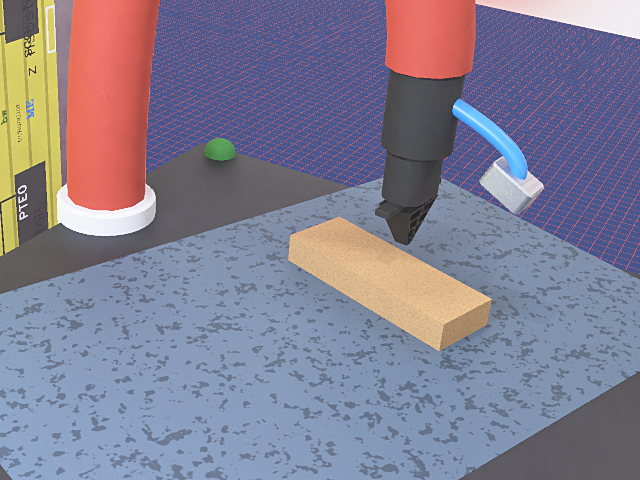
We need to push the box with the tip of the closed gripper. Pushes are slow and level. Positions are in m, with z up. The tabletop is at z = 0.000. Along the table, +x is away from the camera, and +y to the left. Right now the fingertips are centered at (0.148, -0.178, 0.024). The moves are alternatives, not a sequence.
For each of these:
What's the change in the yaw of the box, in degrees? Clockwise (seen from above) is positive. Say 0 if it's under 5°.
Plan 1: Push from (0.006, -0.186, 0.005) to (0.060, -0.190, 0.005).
-20
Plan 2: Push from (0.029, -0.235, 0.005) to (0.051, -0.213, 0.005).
0
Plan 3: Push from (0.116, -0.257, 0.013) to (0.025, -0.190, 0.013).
36
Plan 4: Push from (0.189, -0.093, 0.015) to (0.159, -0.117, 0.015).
0
